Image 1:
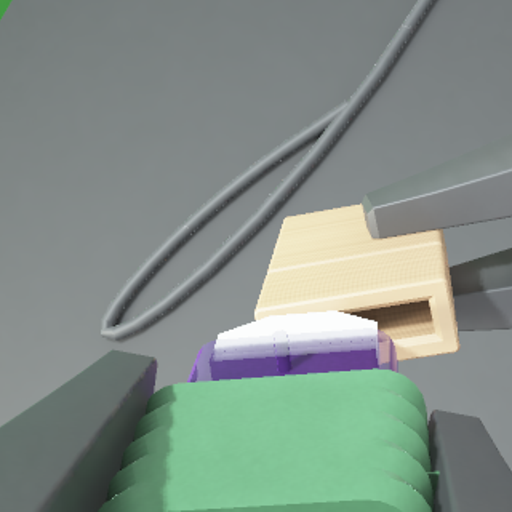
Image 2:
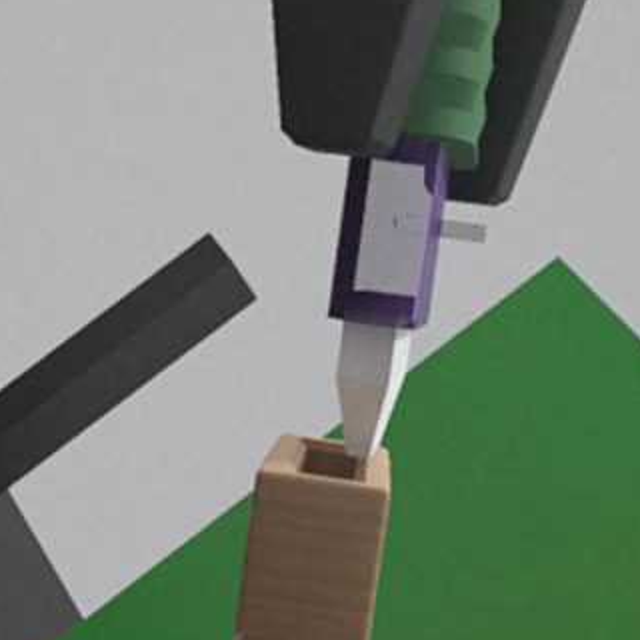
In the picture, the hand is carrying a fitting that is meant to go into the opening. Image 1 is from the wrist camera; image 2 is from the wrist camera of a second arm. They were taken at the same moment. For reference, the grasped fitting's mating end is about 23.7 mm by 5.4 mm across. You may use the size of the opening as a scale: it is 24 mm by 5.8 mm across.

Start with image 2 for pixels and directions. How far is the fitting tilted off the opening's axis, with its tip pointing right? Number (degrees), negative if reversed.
0

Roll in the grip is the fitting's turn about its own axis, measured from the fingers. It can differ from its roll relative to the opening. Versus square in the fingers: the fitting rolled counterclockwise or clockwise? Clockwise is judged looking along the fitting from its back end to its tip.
counterclockwise

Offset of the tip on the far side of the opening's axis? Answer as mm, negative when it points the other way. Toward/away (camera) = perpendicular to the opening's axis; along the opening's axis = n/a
+8

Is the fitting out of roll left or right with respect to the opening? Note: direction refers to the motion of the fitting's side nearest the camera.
left

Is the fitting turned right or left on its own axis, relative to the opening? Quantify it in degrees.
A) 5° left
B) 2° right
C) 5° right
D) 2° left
A

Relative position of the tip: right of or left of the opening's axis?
right

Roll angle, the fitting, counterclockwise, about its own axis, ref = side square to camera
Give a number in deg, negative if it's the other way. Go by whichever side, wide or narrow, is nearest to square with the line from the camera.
-5
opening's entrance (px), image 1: (356, 331)
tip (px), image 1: (303, 320)
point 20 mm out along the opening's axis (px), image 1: (351, 393)
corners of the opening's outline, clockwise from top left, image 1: (278, 326), (428, 302), (435, 336), (286, 359)
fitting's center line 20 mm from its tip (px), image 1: (292, 381)
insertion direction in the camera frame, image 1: [0.08, -0.23, 0.97]
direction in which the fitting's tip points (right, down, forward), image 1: [0.07, -0.24, 0.97]
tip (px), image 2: (362, 451)
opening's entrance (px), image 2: (329, 457)
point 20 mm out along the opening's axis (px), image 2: (357, 266)
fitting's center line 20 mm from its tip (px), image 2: (388, 269)
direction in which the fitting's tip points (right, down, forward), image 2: [-0.14, 0.99, 0.05]
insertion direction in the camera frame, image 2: [-0.14, 0.99, 0.05]
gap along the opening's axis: 0 mm
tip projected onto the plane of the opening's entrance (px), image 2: (362, 452)
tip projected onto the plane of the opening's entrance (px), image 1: (303, 319)

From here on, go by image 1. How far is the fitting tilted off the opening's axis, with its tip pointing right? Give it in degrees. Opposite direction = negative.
0
